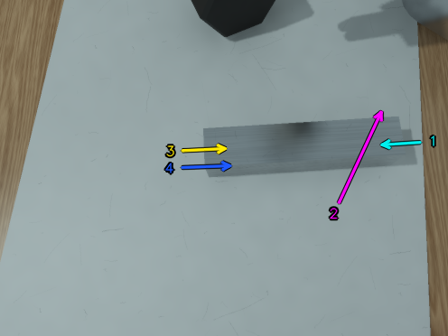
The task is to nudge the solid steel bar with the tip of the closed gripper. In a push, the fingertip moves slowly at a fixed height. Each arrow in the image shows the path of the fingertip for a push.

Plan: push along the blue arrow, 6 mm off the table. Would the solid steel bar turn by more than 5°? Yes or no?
No
